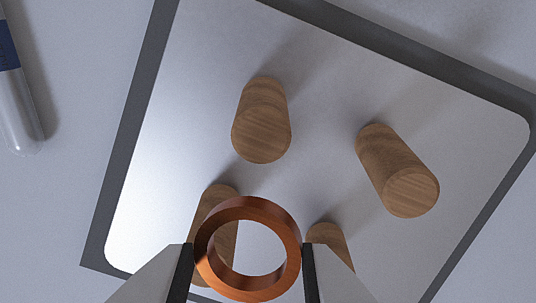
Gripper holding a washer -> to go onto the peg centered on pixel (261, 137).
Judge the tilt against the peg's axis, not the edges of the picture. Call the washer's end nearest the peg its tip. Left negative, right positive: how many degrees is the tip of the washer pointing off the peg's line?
8°
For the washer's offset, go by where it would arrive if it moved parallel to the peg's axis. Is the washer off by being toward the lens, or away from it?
Away from the lens, 25 mm.
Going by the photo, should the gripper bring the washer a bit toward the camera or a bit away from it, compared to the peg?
A bit toward the camera, 25 mm.
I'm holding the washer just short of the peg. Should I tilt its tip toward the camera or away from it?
Toward the camera.
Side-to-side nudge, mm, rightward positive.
1 mm
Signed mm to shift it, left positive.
-1 mm
